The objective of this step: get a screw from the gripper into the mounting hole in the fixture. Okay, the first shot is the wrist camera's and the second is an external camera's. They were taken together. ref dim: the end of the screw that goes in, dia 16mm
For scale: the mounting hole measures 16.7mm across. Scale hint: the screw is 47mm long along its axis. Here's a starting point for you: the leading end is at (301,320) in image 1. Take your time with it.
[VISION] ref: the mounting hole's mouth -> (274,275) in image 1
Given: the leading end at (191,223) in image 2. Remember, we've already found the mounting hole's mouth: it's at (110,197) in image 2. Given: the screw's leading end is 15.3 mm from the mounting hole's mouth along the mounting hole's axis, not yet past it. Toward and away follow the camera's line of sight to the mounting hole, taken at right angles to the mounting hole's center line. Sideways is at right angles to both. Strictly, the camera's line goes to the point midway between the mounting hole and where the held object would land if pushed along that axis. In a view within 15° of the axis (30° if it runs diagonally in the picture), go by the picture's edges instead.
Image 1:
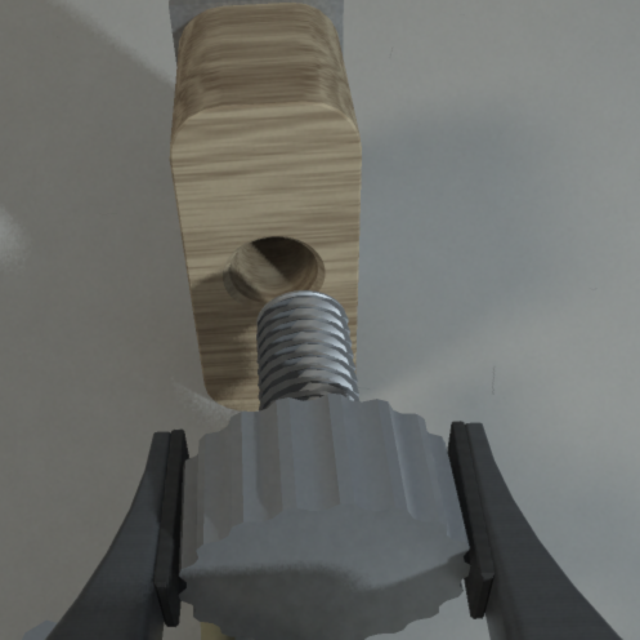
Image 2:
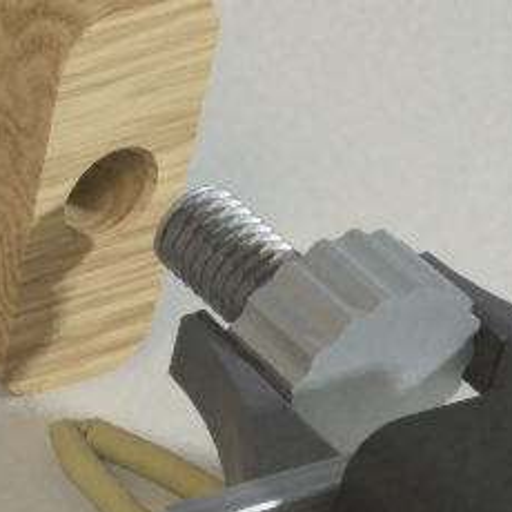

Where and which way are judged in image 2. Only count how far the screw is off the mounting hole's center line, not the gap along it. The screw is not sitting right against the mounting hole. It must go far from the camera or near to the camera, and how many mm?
Near to the camera, by 0.9 mm.
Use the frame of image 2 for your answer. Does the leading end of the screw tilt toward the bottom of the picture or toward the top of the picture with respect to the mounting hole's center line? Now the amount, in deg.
up, 1 degree
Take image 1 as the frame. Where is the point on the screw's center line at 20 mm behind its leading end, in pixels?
(310,415)
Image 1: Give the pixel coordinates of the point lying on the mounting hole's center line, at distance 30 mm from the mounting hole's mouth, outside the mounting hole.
(282,401)
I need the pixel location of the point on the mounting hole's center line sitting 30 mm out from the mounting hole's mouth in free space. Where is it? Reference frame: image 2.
(222,294)
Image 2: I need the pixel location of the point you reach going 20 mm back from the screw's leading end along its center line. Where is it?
(267,291)
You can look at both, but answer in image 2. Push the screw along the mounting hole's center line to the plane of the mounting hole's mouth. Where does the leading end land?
(134,174)
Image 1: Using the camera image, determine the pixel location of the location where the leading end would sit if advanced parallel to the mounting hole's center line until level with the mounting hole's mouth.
(295,261)
